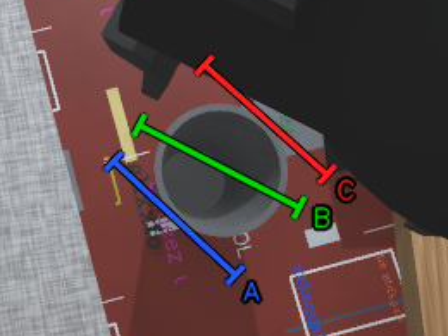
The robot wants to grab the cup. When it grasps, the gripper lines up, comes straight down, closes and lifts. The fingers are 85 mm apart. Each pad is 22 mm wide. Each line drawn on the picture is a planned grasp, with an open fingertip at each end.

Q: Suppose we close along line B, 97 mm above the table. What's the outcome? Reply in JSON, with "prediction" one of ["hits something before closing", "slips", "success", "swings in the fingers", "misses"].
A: {"prediction": "misses"}
